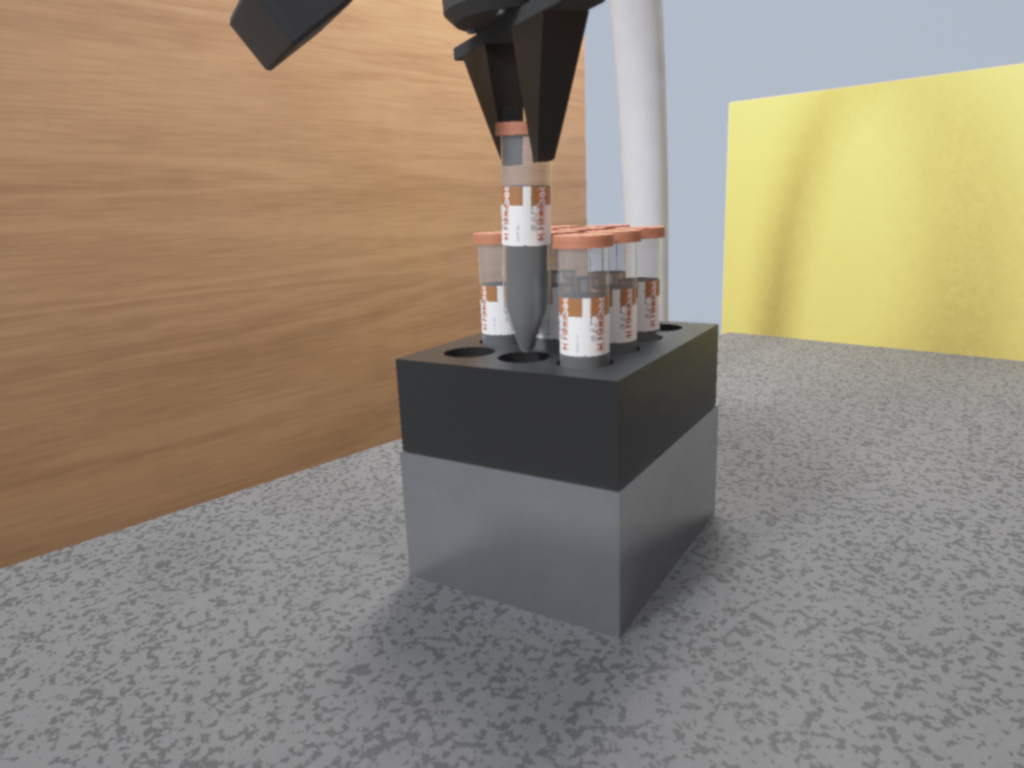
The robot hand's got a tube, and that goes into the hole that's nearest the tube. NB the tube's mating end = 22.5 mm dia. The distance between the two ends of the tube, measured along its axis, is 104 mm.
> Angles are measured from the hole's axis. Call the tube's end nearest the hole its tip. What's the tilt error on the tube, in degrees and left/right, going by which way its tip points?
2° left
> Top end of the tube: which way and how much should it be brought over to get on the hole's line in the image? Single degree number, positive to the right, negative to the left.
-2°
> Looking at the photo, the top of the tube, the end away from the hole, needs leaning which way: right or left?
left
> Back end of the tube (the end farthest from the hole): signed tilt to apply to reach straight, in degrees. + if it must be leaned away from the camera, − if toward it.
3°
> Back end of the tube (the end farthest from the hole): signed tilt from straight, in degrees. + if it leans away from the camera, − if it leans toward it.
-3°
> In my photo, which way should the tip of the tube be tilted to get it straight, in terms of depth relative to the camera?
Toward the camera
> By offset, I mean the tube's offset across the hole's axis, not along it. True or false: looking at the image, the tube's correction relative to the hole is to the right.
False
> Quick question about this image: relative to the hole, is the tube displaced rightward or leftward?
It's displaced rightward.
